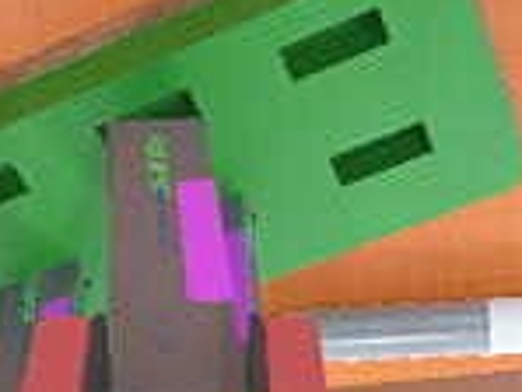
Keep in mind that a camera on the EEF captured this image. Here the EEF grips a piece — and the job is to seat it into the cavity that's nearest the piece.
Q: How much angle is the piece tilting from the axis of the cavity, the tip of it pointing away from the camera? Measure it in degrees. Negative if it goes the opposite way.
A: 1
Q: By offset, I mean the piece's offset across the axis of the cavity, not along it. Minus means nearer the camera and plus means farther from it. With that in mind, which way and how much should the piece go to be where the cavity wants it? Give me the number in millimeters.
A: +1.8 mm
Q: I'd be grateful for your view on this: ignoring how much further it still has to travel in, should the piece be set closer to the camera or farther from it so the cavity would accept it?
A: farther
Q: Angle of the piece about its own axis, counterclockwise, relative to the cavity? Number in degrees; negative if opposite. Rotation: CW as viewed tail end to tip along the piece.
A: -25
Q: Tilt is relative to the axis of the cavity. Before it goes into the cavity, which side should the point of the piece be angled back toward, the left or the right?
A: It should be angled back toward the right.
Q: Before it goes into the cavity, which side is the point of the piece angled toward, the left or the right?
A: It's angled toward the left.
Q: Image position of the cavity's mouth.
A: (149,123)
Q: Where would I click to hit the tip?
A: (155,132)
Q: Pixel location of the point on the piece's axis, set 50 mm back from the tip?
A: (170,303)
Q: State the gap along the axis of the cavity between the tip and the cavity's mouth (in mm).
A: 6.2 mm
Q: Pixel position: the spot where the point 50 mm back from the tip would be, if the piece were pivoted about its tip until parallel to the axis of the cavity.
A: (152,306)
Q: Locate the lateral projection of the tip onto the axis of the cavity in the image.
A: (148,140)
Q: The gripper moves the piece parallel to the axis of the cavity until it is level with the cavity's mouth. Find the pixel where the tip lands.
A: (156,114)
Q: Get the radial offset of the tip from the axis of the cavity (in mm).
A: 2.2 mm
